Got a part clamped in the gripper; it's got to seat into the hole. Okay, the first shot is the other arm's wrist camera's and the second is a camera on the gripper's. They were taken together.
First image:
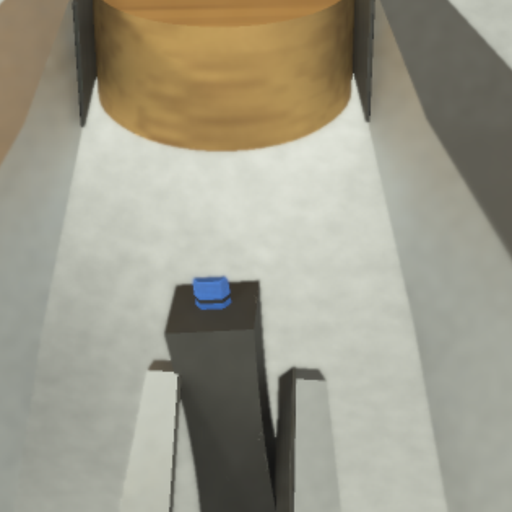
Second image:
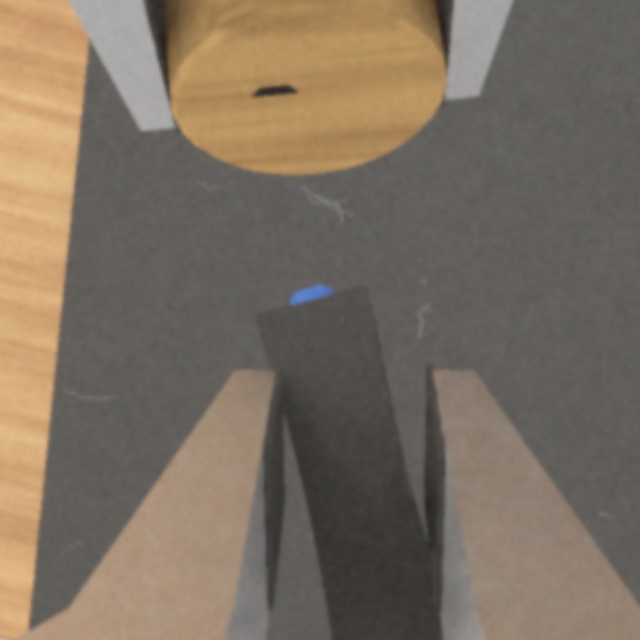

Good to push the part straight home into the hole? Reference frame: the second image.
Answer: Not yet. Tilt the part's back end 7° left and 3° away from the camera, pivoting on its tip. Turn it 7° clockwise, as seen from its back end. Move the part 2 mm left. Then push it straight in.
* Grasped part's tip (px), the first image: (209, 279)
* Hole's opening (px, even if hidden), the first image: (194, 101)
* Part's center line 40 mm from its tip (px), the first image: (242, 492)
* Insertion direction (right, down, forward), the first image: [-0.01, -0.93, -0.36]
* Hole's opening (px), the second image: (275, 90)
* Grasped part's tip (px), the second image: (309, 291)
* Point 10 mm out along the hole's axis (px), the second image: (282, 156)
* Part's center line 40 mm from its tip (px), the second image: (386, 600)
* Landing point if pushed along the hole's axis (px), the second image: (287, 87)
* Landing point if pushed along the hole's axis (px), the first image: (205, 102)

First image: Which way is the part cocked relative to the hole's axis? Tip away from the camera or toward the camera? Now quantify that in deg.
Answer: Away, 3°

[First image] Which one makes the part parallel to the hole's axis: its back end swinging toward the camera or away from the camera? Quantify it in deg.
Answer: Away, 3°
